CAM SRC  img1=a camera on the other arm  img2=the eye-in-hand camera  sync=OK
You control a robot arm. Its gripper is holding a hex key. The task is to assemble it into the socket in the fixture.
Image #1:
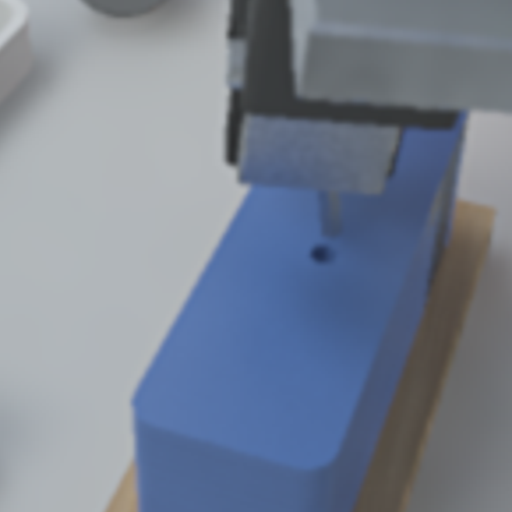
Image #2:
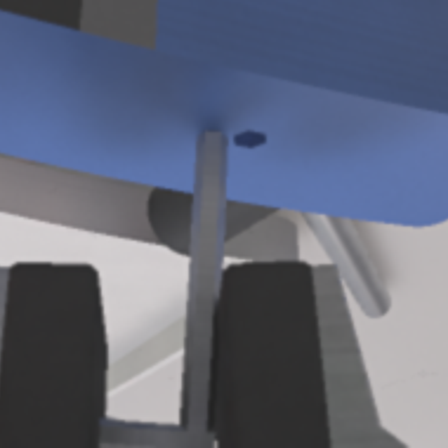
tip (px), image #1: (331, 231)
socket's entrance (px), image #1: (323, 254)
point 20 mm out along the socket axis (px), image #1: (332, 133)
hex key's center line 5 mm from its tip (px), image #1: (329, 202)
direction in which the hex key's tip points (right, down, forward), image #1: [0.06, 0.80, 0.60]
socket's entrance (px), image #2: (249, 139)
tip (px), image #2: (212, 135)
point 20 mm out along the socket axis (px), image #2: (255, 325)
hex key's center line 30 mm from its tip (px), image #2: (196, 436)
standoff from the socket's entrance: 0.3 mm
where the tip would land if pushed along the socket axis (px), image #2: (212, 132)
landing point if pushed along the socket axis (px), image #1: (331, 233)
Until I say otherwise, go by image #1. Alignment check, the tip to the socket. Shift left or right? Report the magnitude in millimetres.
left, 0.9 mm
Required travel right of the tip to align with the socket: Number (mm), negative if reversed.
-0.9
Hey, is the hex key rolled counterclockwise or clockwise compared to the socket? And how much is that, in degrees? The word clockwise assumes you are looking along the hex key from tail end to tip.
Hard to tell from this view: probably between 7° clockwise and 27° counterclockwise. A closer look or another angle would help.
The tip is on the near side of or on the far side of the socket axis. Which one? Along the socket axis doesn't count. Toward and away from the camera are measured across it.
far side
